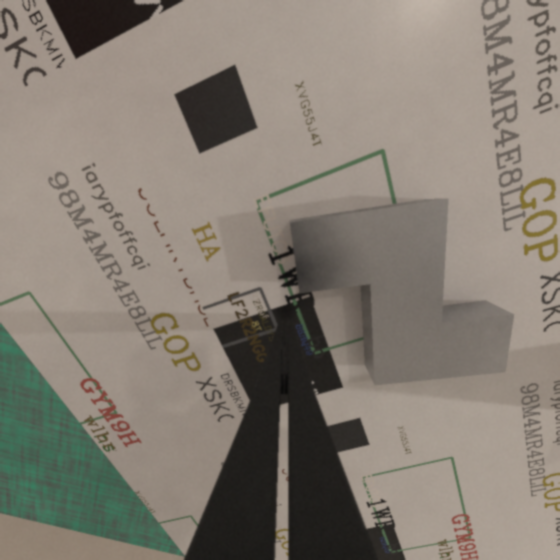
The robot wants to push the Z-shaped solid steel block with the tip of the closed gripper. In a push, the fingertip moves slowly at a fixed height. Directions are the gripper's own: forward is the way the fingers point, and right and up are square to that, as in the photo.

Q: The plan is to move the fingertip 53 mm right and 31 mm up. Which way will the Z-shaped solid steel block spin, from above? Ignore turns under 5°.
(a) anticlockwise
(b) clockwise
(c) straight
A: b

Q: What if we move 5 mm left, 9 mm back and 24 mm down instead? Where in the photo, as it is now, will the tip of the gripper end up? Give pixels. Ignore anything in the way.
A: (272, 387)

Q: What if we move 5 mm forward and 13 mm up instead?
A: (285, 302)

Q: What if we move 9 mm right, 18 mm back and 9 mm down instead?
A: (307, 372)
